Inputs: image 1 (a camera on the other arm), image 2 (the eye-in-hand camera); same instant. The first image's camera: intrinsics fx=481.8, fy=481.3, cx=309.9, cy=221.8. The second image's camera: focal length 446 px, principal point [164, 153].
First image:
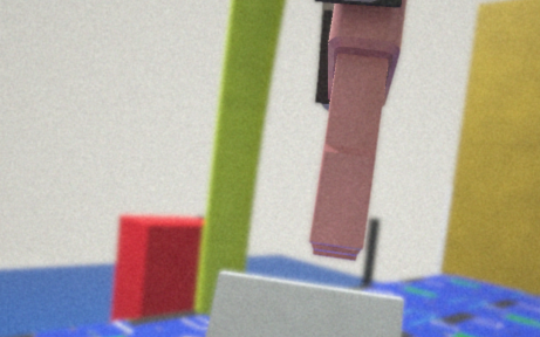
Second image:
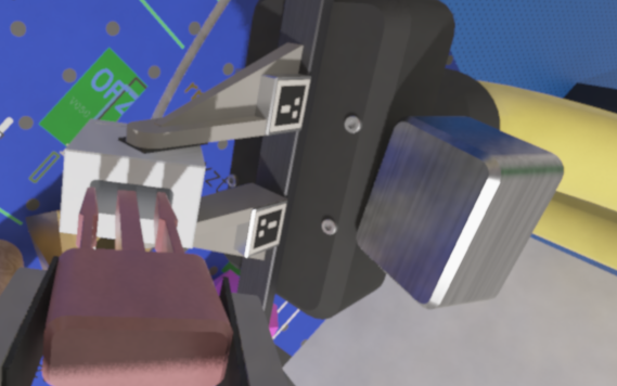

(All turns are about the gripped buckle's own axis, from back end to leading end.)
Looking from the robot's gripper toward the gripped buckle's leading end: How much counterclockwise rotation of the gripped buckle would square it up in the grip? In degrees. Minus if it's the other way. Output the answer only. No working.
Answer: 0
